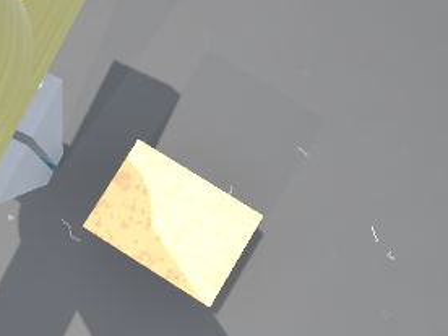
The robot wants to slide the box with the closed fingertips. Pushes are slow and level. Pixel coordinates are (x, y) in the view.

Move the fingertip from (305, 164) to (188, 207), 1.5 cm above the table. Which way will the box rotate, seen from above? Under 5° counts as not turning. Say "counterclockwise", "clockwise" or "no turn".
no turn
